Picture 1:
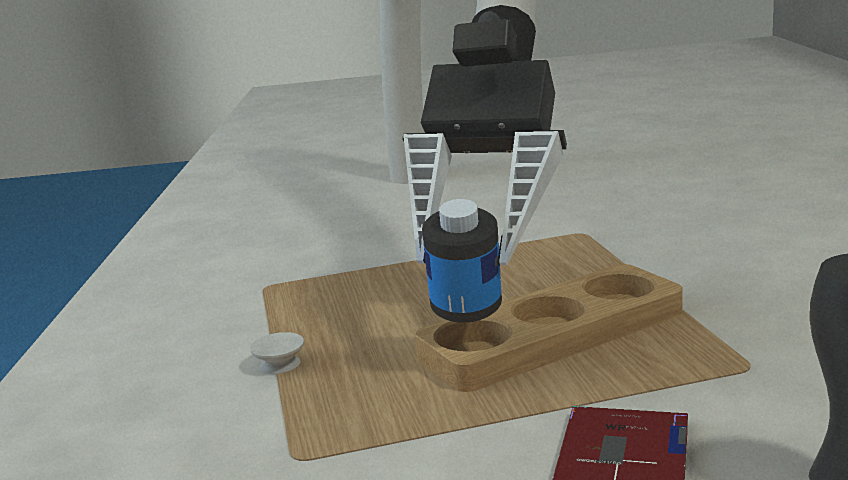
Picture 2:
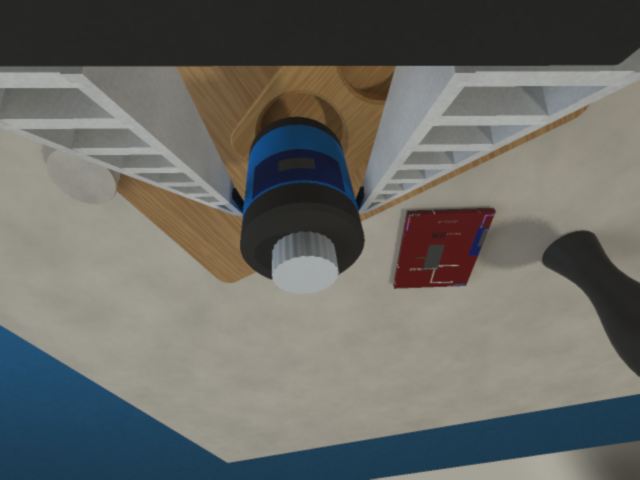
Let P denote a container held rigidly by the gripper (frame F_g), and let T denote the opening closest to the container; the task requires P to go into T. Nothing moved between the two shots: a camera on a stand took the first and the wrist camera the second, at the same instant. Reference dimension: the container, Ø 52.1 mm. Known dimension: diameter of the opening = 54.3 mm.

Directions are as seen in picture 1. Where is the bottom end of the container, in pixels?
(466, 302)
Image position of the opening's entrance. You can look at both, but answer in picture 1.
(472, 333)
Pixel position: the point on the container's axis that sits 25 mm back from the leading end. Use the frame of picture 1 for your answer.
(463, 274)
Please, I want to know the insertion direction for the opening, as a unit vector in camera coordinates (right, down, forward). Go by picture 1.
[0.10, 0.93, 0.34]
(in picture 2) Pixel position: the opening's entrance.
(302, 141)
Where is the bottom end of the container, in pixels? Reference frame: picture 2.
(296, 159)
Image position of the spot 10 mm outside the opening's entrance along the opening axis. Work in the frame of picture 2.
(301, 147)
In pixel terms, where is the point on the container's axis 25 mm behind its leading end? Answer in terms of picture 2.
(299, 188)
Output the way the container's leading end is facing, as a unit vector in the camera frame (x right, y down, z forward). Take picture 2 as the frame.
[-0.10, -0.75, 0.65]
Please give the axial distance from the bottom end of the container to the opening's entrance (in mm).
25.1 mm
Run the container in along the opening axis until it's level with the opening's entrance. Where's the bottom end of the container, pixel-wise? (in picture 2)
(298, 143)
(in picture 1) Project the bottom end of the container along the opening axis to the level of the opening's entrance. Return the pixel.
(468, 334)
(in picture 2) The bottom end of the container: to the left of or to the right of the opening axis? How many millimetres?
left, 2.4 mm
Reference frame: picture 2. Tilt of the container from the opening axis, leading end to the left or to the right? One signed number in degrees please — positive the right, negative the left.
-5
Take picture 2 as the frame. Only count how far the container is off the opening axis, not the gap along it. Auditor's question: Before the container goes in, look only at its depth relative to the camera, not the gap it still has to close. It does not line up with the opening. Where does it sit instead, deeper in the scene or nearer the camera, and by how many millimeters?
Deeper in the scene, 1.8 mm
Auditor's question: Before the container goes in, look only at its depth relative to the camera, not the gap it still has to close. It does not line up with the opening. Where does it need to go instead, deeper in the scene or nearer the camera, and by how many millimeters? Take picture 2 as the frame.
Nearer the camera, 1.8 mm
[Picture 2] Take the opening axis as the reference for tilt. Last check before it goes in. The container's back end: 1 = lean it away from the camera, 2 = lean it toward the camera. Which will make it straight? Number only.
2
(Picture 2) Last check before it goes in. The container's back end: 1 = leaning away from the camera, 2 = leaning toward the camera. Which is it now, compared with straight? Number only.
1
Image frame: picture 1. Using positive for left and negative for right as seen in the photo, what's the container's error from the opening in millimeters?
+2.9 mm
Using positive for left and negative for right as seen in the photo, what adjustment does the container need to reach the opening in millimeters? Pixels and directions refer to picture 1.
-2.9 mm
